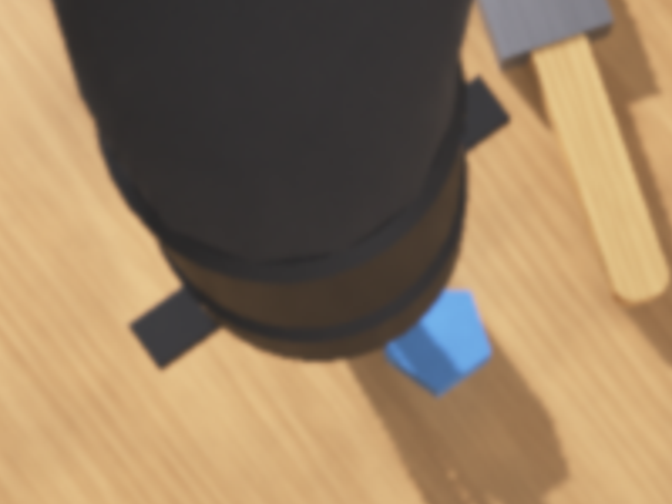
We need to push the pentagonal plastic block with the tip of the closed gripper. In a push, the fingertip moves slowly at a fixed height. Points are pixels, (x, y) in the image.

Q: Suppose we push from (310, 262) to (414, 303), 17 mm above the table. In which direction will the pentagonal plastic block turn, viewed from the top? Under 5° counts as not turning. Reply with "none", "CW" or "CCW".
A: CW
